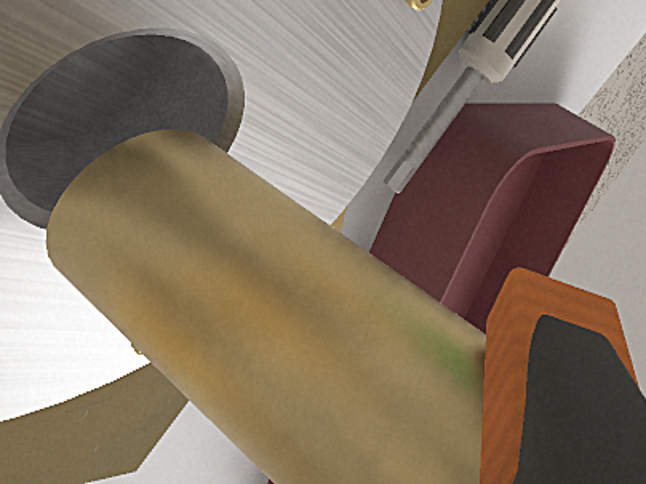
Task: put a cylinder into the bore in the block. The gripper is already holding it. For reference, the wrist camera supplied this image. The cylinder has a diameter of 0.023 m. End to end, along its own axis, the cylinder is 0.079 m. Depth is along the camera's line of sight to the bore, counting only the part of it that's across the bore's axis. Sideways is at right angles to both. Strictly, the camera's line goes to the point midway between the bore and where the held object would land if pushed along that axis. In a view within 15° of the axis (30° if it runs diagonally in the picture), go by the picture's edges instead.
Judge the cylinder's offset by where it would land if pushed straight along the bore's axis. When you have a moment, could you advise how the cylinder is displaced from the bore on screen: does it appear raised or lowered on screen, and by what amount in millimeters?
Lowered, 6 mm
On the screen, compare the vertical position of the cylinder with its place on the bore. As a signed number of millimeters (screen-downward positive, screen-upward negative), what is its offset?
+6 mm
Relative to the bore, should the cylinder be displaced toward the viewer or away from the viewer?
Toward the viewer
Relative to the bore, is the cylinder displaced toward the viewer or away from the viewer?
Away from the viewer
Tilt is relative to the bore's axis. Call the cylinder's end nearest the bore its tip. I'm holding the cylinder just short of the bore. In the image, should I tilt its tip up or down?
Up
